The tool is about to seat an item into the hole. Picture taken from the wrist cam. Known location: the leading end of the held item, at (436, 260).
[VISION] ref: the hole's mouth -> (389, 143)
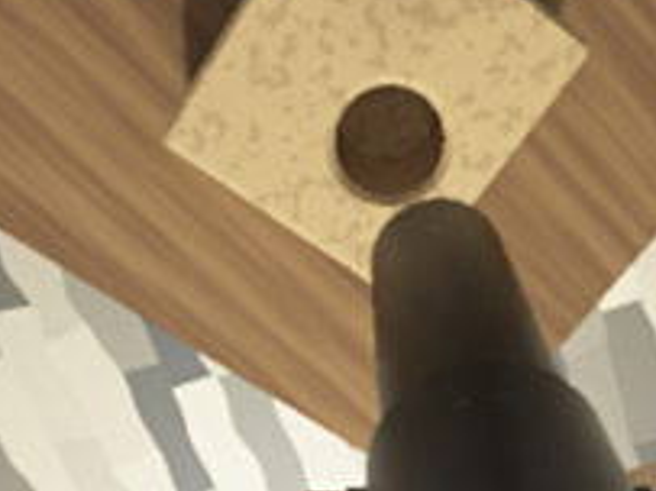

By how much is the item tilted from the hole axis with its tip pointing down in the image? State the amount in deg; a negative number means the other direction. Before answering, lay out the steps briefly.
Tip at (436, 260)
50 mm back along its center line: (461, 367)
If it were straight, that would be at (461, 372)
The difference has a component of 5.7 px up in the image
At about 6.16 px/mm, that's 5.7 / 6.16 = 0.9 mm
Its rear end leans asin(0.9 / 50) = 1° that way, so its tip points down in the image
So: 1

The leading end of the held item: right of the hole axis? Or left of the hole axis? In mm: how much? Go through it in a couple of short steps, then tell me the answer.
Tip at (436, 260), hole at (389, 143)
Gap along the axis ≈ 52.7 mm
Pushed straight in, it lands at (419, 185)
Its miss has a component of 31.0 px right
Scale that way ≈ 4.3 px/mm
Offset = 31.0 / 4.3 = 7.2 mm
So: Right, 7.2 mm

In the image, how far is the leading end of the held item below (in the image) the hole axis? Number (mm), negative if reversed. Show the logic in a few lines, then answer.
Tip at (436, 260), hole at (389, 143)
Gap along the axis ≈ 52.7 mm
Pushed straight in, it lands at (419, 185)
Its miss has a component of 42.2 px down in the image
Scale that way ≈ 4.29 px/mm
Offset = 42.2 / 4.29 = 9.8 mm
So: 9.8

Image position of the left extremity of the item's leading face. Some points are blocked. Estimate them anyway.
(380, 260)

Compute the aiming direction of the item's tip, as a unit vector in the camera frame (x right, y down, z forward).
[0.00, -0.45, 0.89]

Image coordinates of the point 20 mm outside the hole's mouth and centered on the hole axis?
(393, 165)
